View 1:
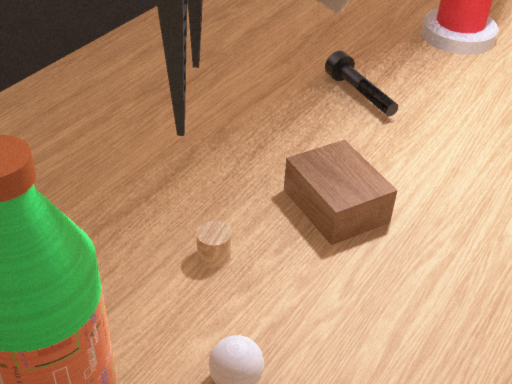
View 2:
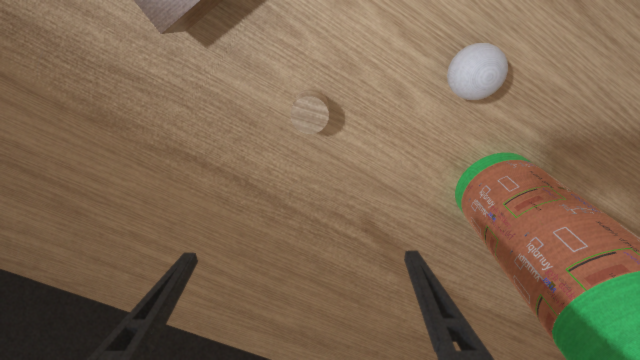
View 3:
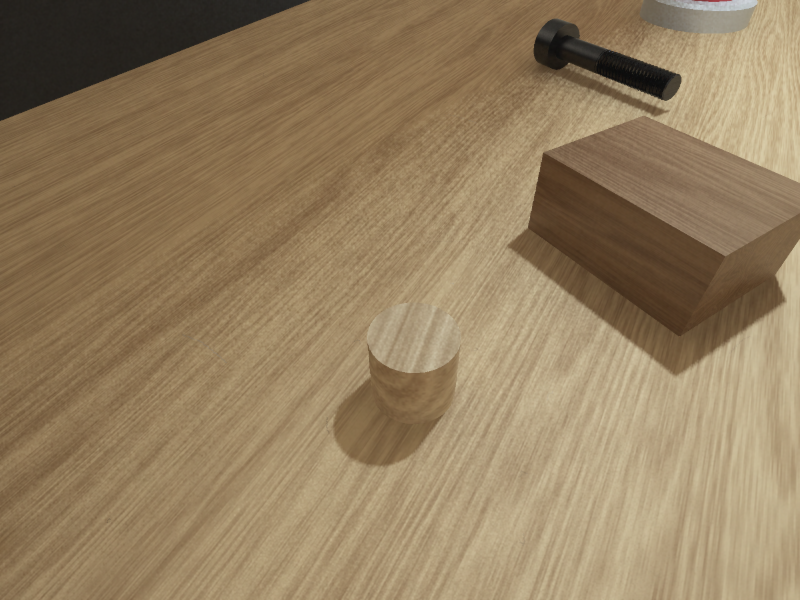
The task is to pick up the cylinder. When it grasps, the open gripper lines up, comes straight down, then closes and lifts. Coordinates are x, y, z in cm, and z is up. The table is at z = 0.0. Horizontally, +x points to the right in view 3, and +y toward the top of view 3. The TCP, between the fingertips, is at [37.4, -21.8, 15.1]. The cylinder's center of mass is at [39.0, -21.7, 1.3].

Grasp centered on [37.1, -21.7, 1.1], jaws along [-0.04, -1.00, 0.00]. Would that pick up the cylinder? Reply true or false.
false
